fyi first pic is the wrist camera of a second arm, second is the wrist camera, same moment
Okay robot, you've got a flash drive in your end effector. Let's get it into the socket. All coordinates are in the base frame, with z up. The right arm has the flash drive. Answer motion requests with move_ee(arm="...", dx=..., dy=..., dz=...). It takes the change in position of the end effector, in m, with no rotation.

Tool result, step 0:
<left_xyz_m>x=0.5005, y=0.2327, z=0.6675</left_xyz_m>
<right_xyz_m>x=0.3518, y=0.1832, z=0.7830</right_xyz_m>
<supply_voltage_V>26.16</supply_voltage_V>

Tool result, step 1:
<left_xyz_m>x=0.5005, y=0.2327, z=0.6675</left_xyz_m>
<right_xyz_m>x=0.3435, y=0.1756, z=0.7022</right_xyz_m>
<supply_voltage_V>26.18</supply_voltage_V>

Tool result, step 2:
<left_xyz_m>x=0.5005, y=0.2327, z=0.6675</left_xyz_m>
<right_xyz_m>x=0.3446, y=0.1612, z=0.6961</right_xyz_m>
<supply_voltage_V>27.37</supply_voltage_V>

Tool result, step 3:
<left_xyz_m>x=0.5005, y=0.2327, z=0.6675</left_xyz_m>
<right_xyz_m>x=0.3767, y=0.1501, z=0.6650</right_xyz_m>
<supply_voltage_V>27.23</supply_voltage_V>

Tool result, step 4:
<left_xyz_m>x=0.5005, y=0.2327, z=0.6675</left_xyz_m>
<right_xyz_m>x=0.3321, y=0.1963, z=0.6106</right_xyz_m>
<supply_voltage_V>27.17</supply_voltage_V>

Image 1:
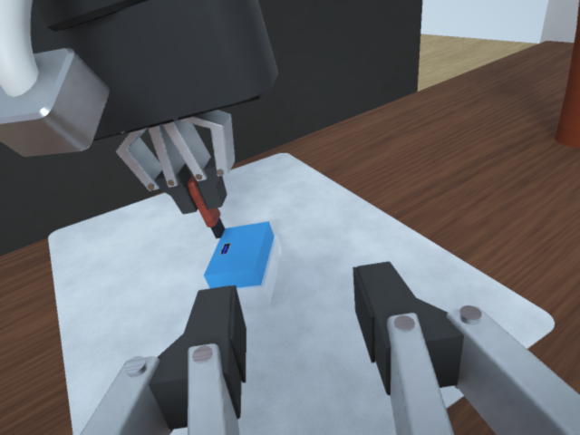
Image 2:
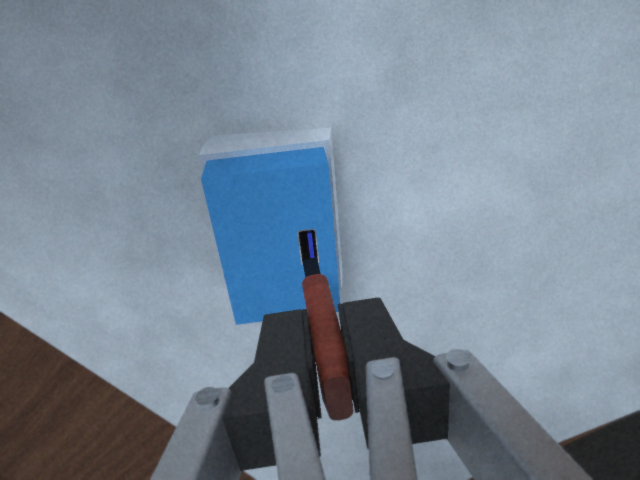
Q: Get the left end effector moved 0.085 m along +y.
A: move_ee(arm="left", dx=0.0000, dy=0.0850, dz=0.0000)
